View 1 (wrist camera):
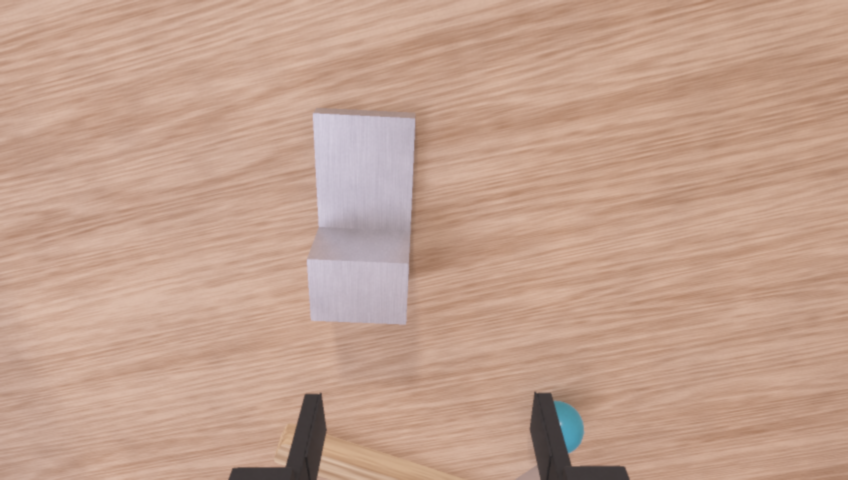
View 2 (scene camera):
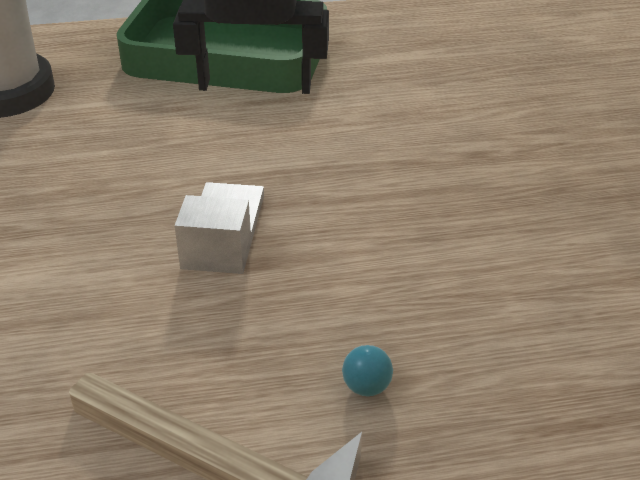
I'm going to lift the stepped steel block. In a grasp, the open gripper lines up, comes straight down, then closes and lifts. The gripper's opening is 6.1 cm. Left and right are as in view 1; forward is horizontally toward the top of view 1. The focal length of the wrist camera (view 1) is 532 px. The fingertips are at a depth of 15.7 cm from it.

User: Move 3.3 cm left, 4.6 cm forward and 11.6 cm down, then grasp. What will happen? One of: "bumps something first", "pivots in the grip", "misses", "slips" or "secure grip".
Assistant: misses
